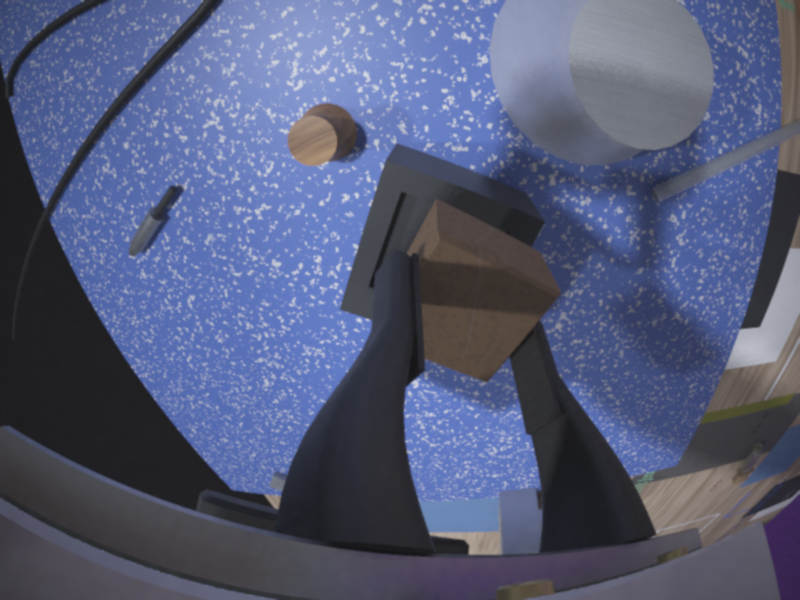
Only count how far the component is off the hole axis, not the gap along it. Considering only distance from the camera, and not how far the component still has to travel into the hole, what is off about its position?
It is too close to the camera
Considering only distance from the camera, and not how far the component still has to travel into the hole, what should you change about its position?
Move it farther from the camera
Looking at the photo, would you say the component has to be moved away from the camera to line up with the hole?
Yes
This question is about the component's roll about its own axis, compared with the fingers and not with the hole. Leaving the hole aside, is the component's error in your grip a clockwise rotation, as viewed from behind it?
No
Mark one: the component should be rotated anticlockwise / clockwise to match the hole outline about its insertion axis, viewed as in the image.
anticlockwise
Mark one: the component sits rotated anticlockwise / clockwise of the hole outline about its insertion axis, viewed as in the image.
clockwise
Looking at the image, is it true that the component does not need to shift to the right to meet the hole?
Yes
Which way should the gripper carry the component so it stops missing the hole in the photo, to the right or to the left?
It should carry it to the left.
